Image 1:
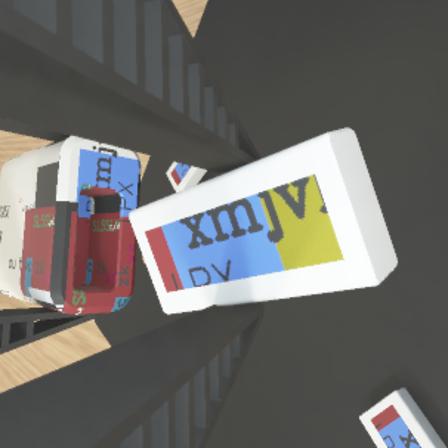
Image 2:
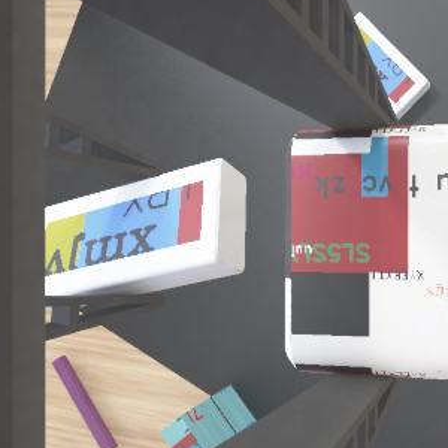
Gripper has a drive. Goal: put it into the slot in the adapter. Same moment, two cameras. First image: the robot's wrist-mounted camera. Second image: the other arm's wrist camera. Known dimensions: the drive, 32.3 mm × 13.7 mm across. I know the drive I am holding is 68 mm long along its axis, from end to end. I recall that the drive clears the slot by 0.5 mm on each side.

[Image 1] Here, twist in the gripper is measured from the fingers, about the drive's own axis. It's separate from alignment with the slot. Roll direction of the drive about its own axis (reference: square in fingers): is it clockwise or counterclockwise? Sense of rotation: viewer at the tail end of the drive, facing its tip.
counterclockwise
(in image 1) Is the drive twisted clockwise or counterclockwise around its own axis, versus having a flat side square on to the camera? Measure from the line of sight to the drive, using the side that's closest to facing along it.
counterclockwise
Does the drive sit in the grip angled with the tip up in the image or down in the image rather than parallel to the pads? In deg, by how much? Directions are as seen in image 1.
down, 11°
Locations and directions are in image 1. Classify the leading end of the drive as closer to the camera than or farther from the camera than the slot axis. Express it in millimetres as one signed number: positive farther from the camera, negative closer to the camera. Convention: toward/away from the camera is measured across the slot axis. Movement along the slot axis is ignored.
9
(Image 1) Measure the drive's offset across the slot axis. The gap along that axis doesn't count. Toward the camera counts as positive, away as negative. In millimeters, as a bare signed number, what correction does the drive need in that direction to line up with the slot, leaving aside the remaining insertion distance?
9
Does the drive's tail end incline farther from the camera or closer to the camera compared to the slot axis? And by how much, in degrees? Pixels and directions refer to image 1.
farther, 4°
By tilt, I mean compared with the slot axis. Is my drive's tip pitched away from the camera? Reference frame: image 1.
No.
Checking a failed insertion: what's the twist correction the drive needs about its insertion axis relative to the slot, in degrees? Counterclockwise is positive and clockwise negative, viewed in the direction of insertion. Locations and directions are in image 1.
-21°
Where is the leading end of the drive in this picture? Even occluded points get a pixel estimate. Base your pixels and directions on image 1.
[162, 257]
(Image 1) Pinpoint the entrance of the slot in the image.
[99, 239]
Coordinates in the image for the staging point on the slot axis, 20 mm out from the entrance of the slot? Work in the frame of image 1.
[130, 240]
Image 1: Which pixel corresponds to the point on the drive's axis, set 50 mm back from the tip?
[296, 221]
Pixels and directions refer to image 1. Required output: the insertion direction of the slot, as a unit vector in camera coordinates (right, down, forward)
[-0.69, 0.02, 0.72]
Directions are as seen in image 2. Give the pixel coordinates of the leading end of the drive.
[233, 214]
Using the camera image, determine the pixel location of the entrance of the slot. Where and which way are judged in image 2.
[302, 229]
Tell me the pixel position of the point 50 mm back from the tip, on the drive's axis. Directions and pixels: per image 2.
[94, 249]
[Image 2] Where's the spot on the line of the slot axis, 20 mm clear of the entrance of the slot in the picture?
[230, 230]
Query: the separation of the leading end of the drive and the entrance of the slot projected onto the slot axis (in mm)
24 mm
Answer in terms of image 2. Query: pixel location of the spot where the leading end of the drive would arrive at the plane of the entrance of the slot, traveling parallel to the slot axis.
[313, 213]
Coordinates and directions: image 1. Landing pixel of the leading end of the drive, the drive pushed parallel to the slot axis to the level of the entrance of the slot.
[122, 254]
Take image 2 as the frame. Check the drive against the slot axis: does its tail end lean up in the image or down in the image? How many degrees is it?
down, 12°
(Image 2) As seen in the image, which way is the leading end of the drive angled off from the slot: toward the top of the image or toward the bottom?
top
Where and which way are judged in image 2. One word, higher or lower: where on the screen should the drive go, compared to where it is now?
lower
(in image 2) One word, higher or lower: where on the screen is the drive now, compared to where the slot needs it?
higher
